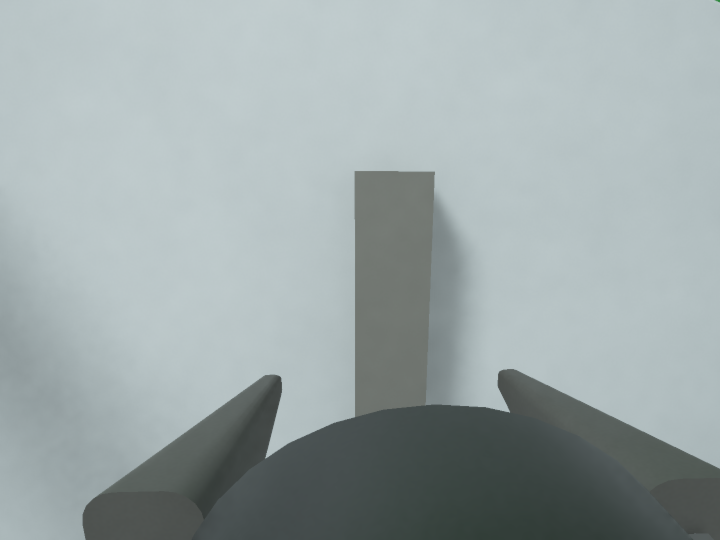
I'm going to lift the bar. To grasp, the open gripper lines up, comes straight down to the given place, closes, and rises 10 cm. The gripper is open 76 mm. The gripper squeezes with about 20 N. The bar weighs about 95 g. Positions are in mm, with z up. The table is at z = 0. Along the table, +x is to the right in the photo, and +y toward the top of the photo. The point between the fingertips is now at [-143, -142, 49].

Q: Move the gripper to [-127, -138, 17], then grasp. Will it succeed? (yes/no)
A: yes
